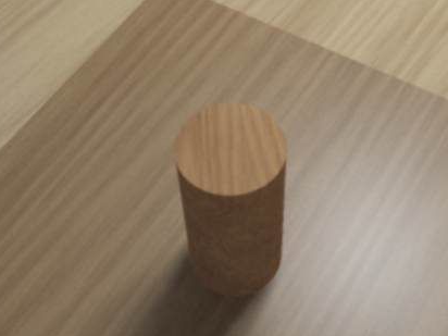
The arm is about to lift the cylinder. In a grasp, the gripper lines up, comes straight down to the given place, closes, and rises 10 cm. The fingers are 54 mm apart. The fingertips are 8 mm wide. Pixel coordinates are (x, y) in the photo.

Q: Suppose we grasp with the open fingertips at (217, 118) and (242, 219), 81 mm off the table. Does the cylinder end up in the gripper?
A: Yes.
